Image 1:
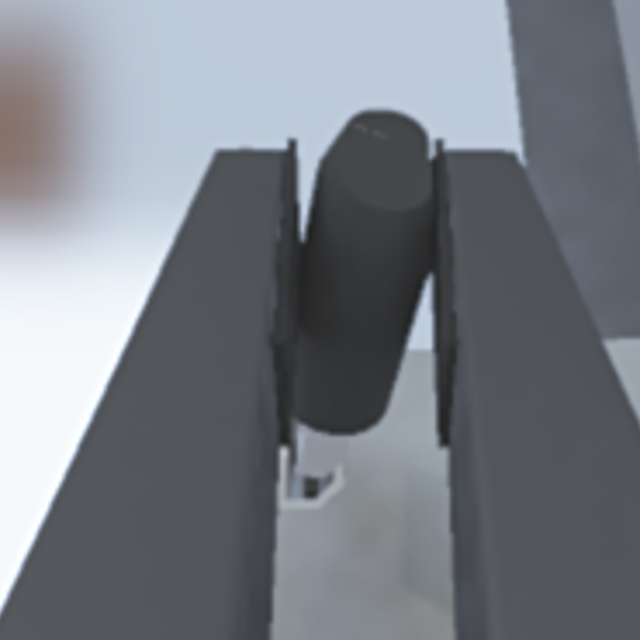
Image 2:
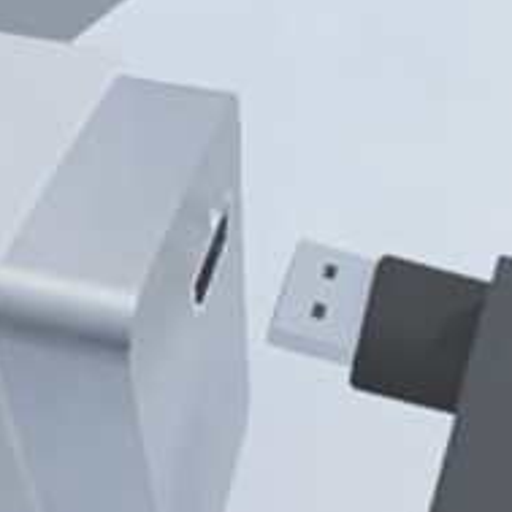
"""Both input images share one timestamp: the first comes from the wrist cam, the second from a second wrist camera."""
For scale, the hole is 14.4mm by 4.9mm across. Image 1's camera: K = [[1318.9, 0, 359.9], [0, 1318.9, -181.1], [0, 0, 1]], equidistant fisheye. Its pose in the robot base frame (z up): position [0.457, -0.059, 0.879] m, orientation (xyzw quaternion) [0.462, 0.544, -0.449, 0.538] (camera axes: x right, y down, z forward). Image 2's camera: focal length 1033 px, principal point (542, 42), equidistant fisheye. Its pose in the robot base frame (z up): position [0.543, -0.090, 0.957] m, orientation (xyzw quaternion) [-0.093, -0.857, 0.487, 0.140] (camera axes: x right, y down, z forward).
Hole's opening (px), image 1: (309, 444)
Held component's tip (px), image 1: (321, 420)
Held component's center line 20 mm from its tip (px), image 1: (353, 294)
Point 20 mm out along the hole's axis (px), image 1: (304, 324)
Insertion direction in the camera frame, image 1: [0.00, 0.89, 0.46]
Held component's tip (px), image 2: (281, 294)
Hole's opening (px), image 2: (212, 256)
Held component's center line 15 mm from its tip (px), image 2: (419, 333)
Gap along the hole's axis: 8 mm
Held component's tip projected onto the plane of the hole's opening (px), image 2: (206, 282)
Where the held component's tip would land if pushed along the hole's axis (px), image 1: (323, 465)
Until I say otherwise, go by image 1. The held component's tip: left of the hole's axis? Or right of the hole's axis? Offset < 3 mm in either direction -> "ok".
ok
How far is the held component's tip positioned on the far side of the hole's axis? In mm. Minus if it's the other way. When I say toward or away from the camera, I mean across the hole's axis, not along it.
-3
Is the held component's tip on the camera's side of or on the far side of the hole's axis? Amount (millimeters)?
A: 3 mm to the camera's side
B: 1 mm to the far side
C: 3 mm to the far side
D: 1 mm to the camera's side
A
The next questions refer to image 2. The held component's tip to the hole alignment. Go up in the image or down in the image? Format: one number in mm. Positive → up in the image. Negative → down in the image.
3
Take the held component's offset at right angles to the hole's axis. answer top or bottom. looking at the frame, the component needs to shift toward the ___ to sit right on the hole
top
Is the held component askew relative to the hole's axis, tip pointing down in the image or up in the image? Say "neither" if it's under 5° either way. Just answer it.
Up
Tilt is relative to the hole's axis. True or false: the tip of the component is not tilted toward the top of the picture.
False
